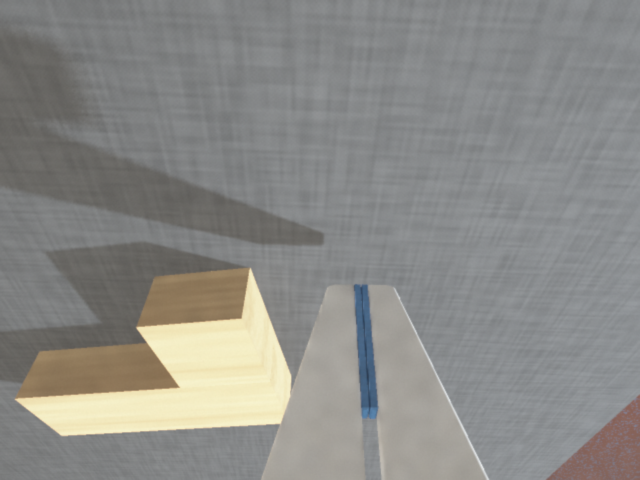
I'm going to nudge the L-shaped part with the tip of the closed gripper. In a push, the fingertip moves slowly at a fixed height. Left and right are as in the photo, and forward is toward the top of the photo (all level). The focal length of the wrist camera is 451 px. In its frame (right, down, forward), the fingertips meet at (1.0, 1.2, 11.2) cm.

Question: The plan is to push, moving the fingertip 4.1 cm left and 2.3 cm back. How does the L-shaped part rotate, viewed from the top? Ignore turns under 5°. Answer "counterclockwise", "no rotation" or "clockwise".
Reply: counterclockwise

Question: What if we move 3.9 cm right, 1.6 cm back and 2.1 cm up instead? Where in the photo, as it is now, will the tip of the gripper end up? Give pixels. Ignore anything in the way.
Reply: (525, 402)

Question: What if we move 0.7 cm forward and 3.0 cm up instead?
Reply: (371, 384)
